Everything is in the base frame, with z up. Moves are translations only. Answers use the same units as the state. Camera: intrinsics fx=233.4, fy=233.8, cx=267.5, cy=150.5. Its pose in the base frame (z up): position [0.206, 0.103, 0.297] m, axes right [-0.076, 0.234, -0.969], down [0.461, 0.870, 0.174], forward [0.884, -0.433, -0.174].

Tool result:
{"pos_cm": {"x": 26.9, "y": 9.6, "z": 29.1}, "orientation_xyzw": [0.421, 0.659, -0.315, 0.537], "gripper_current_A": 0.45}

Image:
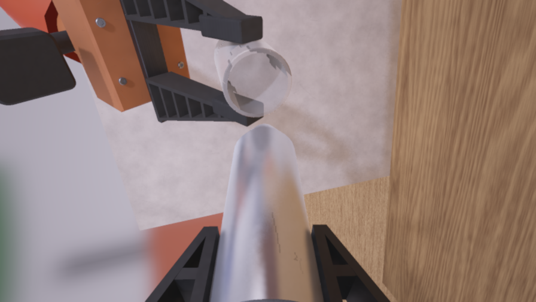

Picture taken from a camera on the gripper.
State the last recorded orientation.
[0.421, 0.659, -0.315, 0.537]
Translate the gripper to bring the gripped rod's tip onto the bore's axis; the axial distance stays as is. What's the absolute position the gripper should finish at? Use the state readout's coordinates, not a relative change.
{"x": 25.5, "y": 8.9, "z": 28.9}
